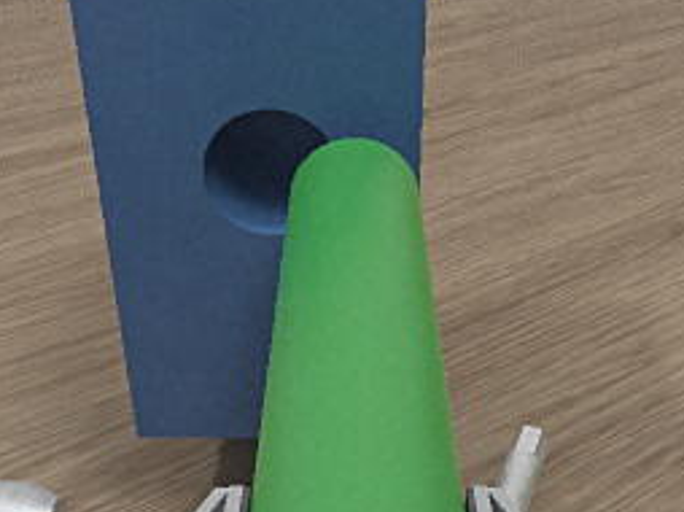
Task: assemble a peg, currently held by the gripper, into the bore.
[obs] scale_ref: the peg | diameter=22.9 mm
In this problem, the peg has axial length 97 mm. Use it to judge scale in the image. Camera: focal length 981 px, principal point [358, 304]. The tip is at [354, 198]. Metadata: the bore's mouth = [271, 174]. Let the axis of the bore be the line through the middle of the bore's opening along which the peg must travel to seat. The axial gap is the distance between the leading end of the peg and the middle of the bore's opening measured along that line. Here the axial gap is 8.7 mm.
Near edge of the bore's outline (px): [275, 109]
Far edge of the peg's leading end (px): [348, 255]
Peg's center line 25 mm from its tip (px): [355, 266]
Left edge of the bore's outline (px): [202, 167]
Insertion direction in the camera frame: [0.00, -0.54, 0.84]
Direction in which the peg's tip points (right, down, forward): [-0.01, -0.51, 0.86]
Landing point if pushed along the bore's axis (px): [354, 178]
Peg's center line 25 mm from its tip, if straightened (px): [354, 269]
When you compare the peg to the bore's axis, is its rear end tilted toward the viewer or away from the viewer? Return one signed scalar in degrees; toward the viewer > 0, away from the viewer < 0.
2
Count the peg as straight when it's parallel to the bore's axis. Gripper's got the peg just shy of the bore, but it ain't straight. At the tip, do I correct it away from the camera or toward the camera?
Toward
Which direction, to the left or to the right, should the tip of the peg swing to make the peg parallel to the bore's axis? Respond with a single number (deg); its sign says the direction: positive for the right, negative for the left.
0
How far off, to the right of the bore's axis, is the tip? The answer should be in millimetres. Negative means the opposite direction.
15.4
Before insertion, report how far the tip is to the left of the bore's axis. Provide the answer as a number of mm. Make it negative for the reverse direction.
-15.4
